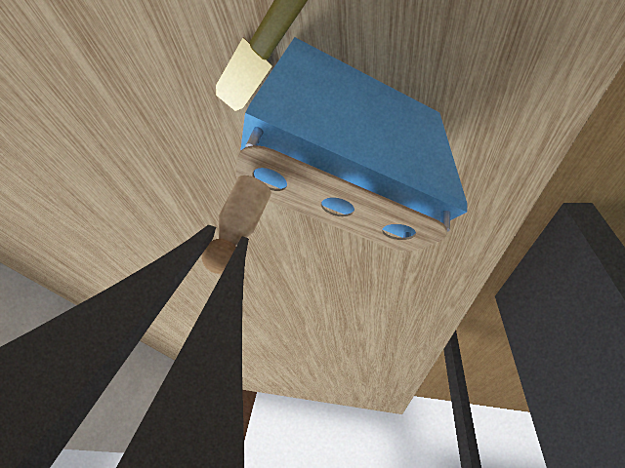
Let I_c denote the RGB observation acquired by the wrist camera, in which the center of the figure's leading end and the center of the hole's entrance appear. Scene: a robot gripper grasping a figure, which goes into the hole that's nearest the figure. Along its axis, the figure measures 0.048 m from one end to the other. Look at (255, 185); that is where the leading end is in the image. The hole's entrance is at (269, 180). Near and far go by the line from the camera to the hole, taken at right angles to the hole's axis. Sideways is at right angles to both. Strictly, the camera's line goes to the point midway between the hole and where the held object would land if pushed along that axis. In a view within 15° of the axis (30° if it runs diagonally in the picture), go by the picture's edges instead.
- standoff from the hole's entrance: 9.2 mm
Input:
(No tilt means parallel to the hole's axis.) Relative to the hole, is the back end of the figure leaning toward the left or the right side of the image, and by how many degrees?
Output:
Toward the left side, 3 degrees
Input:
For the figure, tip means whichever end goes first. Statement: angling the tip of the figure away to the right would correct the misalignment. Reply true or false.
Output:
false
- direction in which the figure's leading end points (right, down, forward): [0.33, -0.88, 0.33]
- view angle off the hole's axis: 57 degrees
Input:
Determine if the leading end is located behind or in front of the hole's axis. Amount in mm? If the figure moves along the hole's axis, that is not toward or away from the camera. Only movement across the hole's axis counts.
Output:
in front, 3.9 mm
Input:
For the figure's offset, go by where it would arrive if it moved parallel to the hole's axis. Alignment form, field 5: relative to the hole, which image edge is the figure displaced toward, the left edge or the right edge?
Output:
Left edge
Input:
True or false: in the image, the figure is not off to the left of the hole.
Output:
False
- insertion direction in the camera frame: [0.24, -0.87, 0.42]
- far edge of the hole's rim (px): (266, 188)
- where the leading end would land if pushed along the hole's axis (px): (260, 171)
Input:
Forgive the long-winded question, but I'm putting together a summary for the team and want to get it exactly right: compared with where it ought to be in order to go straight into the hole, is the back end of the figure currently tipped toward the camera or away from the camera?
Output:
Away
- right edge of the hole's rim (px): (286, 187)
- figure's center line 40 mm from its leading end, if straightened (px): (225, 256)
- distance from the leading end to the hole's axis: 7.1 mm
